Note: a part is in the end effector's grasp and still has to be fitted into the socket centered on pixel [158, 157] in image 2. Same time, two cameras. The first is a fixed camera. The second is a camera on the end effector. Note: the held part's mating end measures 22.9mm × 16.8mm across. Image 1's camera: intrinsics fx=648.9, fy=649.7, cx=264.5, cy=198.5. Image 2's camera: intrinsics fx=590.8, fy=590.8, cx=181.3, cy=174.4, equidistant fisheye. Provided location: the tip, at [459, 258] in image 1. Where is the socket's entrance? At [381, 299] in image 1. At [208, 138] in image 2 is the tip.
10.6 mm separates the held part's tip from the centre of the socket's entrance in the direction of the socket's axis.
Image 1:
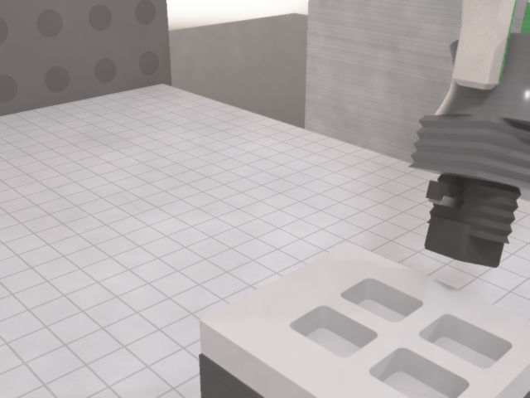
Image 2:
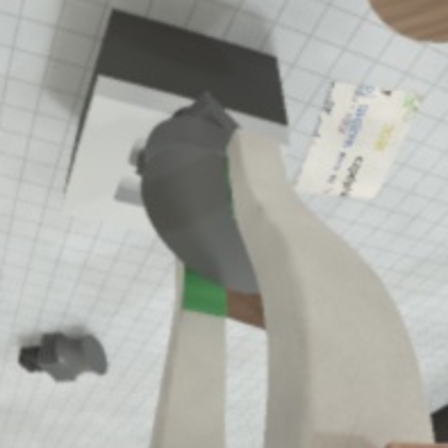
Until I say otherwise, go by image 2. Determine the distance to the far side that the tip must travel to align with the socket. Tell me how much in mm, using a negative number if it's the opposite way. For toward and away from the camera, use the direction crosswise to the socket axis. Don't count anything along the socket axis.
+21.2
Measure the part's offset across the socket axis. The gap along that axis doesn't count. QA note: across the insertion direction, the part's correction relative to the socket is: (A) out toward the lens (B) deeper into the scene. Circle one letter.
B
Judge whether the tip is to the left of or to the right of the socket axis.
right
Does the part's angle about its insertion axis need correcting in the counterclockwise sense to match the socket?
Yes.
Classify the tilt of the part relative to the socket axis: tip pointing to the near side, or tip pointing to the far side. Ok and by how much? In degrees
24° to the far side
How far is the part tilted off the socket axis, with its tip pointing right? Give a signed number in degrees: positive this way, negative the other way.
-1
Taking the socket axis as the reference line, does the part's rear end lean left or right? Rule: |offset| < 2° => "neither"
neither
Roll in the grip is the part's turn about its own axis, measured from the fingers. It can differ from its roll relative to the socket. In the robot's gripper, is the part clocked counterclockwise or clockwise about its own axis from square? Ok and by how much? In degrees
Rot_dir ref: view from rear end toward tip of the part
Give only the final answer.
28° clockwise
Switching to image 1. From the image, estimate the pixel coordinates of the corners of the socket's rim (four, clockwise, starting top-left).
[337, 295], [369, 276], [426, 303], [395, 324]
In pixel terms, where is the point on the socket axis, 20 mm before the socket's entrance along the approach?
[386, 246]
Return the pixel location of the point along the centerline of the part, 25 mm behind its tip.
[476, 186]
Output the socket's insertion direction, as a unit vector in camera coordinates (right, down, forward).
[0.00, 0.91, 0.41]
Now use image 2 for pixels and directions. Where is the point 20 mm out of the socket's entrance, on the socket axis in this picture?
[156, 192]
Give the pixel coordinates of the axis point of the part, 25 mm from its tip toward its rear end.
[212, 162]
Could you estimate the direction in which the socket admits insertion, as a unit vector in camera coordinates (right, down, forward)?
[0.02, -0.73, 0.69]
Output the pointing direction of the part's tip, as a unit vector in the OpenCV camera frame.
[-0.01, -0.38, 0.93]
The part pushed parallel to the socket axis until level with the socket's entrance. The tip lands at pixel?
[207, 120]
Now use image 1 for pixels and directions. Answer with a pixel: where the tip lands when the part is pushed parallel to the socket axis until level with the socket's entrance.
[455, 284]
